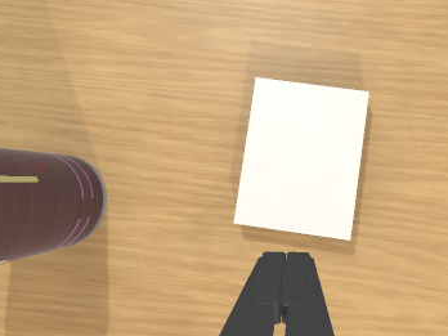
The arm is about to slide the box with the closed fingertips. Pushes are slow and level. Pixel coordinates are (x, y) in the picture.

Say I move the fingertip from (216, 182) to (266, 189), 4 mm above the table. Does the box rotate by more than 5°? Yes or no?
Yes

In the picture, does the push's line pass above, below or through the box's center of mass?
Below it

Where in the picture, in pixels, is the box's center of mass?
(302, 157)
